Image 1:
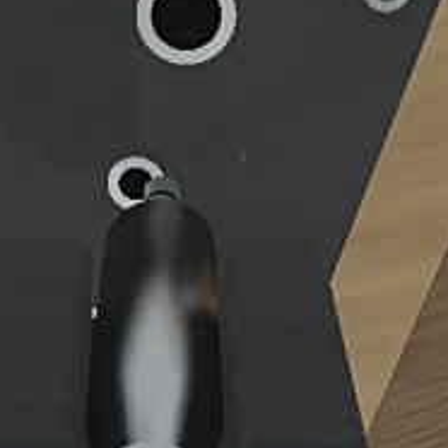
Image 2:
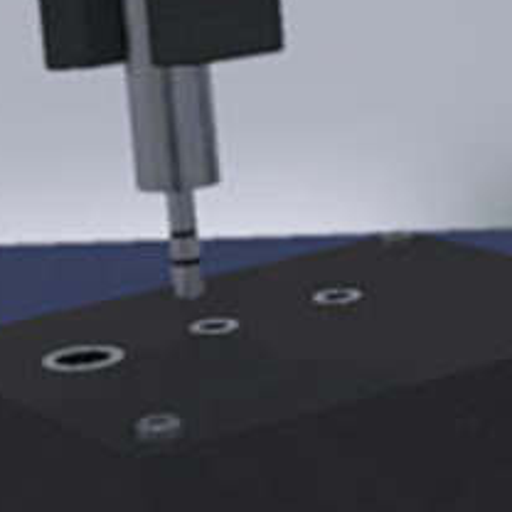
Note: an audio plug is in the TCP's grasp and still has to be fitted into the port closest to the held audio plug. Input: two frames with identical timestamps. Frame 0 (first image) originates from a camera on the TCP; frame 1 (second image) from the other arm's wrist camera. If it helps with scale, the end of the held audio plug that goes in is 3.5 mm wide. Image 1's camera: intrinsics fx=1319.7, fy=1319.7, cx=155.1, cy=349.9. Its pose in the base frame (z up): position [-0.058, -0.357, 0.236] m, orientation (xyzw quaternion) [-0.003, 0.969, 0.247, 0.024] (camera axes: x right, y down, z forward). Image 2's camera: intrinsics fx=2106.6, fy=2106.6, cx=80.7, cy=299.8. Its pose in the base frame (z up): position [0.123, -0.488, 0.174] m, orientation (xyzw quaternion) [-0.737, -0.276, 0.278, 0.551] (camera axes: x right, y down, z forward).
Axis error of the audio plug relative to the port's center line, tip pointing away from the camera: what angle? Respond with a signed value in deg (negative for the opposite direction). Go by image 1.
-1.4
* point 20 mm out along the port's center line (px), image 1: [122, 265]
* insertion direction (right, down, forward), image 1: [0.05, -0.48, 0.88]
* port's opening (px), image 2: [213, 326]
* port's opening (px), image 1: [136, 183]
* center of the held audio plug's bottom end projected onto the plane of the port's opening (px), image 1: [163, 176]
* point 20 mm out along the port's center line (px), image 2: [199, 166]
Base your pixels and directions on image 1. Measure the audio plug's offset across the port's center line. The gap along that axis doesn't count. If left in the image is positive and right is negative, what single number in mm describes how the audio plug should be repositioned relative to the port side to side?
+3 mm
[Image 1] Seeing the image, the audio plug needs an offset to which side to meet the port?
The left
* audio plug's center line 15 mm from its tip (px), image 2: [178, 177]
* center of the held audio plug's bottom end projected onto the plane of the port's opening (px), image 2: [192, 325]
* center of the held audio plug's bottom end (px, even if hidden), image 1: [162, 189]
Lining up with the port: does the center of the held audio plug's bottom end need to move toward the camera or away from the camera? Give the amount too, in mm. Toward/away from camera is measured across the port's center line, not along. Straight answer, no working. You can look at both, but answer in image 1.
1 mm away
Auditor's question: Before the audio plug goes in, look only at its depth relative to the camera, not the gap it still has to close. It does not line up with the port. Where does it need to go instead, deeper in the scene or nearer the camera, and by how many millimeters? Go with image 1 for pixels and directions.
Deeper in the scene, 1 mm
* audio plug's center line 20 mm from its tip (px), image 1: [158, 280]
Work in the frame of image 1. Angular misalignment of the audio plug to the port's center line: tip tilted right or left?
left
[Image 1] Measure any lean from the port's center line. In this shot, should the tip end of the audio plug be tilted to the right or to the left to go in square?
It should be tilted to the right.
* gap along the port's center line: 4 mm
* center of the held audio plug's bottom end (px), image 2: [189, 297]
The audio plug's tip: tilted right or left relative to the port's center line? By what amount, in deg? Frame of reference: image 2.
0.1° right
